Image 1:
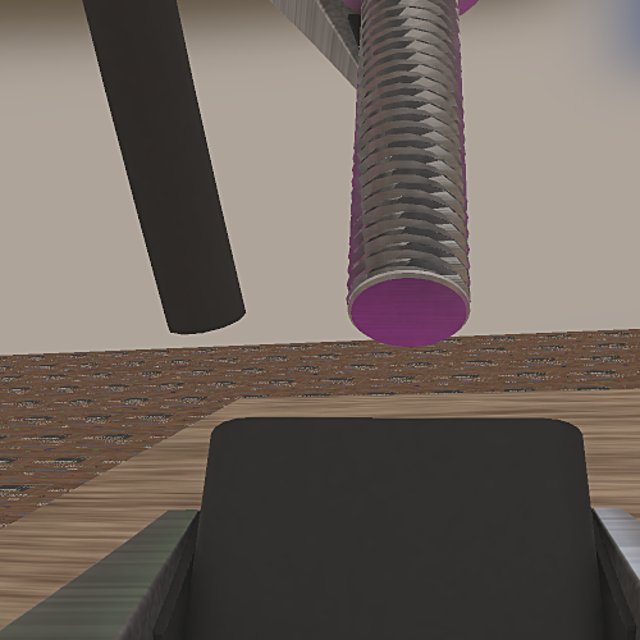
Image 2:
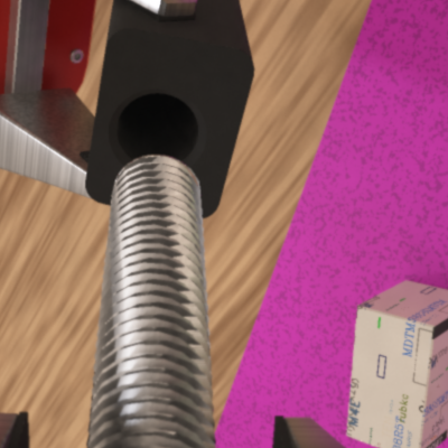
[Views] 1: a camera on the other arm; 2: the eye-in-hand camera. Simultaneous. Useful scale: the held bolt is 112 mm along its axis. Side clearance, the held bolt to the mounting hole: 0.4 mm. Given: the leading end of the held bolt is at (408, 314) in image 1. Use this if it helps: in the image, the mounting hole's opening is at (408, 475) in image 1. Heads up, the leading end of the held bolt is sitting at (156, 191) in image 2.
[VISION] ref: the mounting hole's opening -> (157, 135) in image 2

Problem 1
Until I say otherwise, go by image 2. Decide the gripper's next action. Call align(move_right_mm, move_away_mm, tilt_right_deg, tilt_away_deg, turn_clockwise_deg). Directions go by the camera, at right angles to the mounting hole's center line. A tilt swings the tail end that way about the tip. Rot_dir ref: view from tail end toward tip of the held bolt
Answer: align(0.0, 0.0, 0, 0, 0)
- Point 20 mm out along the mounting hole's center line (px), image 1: (408, 356)
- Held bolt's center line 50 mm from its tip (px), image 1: (409, 97)
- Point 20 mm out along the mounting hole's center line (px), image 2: (156, 174)
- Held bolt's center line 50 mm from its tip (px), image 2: (153, 336)
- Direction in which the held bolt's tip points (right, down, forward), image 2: [-0.01, -0.60, 0.80]
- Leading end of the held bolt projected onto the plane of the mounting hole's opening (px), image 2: (157, 135)
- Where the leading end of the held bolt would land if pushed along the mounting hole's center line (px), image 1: (408, 475)
